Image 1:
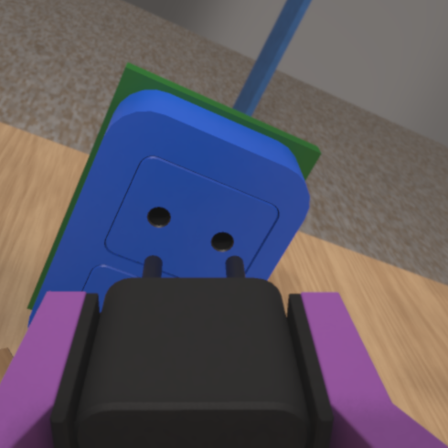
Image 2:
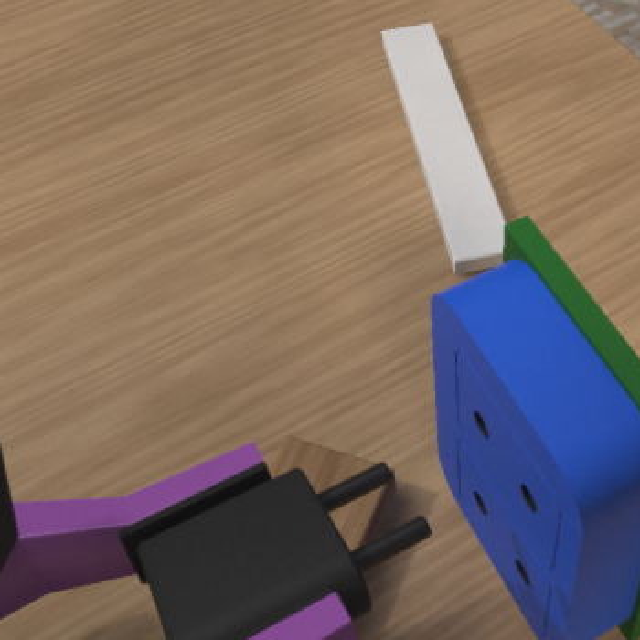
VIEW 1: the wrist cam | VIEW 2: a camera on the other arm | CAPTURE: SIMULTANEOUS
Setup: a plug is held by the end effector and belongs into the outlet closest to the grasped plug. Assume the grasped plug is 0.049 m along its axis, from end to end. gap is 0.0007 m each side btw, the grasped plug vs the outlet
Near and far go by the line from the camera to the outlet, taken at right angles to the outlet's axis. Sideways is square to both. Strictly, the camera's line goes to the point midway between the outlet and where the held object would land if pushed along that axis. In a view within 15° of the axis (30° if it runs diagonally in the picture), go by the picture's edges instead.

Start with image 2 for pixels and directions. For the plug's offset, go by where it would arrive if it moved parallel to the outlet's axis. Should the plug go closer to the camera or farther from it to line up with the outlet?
Farther
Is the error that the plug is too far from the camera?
No
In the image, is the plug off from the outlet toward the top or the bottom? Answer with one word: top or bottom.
top
